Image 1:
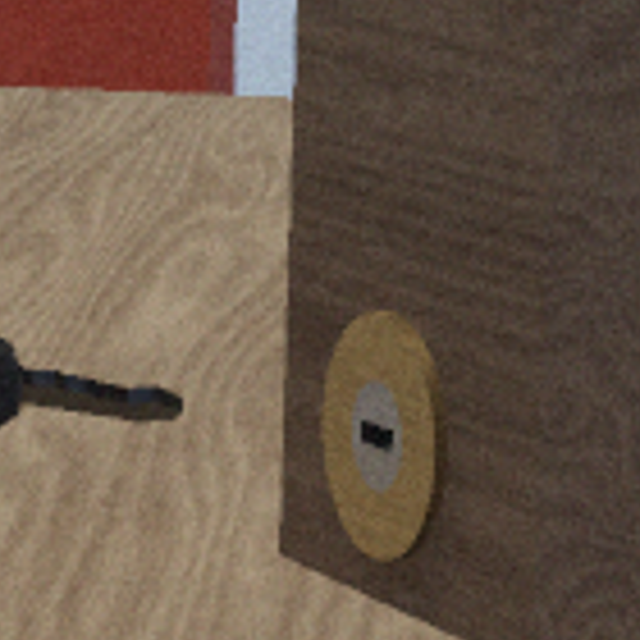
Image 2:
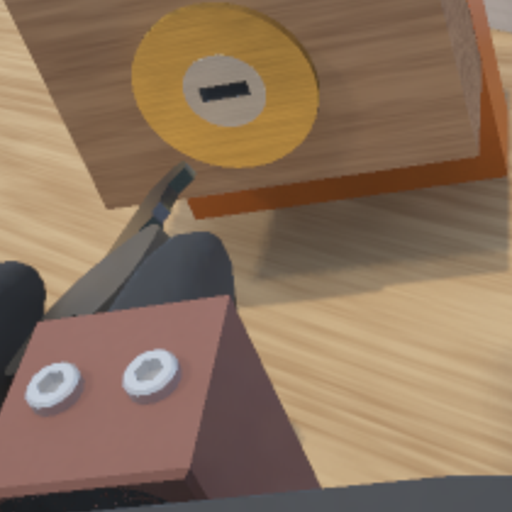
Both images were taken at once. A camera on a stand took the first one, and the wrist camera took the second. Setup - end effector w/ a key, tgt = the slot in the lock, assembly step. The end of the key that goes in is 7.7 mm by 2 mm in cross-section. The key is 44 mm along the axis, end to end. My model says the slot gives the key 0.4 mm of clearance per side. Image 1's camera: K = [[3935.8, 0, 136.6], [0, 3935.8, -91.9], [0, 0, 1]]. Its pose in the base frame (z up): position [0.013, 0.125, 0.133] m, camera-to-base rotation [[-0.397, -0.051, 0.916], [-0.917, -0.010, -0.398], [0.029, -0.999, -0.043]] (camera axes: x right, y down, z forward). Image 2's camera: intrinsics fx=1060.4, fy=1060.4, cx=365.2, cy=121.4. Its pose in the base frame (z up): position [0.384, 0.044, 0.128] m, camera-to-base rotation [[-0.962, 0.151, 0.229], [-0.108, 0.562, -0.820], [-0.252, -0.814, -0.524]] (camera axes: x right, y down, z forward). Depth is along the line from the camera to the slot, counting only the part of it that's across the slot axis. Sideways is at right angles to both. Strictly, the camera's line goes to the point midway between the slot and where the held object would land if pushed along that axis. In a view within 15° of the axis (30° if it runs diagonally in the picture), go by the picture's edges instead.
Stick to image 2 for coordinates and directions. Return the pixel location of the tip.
[182, 170]
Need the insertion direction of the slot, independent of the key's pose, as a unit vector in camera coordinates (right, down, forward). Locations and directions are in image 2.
[0.11, -0.56, 0.82]
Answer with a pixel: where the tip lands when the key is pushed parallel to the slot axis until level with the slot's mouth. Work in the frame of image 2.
[226, 63]
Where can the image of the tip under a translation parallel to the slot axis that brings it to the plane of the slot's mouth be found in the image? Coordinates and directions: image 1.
[385, 399]
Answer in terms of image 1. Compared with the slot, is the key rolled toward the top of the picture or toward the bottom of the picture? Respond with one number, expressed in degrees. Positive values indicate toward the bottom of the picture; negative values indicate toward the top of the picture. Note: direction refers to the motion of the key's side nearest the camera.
-27.0
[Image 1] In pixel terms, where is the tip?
[177, 408]
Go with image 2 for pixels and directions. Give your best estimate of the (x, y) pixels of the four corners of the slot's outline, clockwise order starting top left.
[197, 88], [246, 80], [251, 94], [203, 102]
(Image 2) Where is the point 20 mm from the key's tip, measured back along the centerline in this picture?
[134, 242]
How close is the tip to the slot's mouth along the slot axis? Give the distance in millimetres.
28.1 mm
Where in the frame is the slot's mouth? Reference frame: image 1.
[377, 436]
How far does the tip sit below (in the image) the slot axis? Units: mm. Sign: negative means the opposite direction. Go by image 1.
-4.4
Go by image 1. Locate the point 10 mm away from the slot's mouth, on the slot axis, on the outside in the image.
[304, 439]
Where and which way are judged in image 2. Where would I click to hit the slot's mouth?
[224, 91]
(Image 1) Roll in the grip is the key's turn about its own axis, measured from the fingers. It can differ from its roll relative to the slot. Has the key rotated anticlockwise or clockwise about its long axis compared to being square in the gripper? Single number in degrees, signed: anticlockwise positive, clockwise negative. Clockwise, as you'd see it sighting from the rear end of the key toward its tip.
26.8
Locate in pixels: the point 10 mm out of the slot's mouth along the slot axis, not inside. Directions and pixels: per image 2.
[210, 126]
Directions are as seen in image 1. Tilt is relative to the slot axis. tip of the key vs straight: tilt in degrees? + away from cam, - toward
+3.7°
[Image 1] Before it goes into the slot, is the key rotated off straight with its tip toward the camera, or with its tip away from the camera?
It's rotated with its tip away from the camera.
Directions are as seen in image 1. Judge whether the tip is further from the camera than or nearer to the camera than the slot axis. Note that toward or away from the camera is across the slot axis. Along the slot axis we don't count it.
nearer
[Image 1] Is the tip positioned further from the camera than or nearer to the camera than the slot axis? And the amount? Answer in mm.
2.9 mm nearer
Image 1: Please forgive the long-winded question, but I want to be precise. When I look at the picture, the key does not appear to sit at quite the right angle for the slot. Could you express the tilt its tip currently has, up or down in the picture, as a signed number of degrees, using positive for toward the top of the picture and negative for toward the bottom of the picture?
-10.4°
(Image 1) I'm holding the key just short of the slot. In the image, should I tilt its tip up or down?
Up
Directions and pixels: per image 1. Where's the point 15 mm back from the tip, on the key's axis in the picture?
[66, 390]
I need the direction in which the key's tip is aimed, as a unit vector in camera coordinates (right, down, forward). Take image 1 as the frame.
[0.88, 0.20, 0.43]
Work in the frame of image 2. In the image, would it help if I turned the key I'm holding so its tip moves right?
No
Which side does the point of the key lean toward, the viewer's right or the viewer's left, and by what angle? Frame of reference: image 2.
The viewer's right, 5.3°
